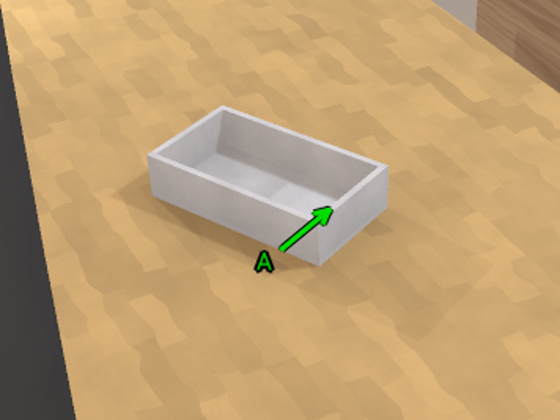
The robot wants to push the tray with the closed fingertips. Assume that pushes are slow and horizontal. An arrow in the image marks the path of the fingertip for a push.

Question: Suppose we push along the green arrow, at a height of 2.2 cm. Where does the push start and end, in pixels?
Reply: From (282, 248) to (328, 210)

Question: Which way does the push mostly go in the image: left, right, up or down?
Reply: right

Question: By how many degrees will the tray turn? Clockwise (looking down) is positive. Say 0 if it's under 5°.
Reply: -18
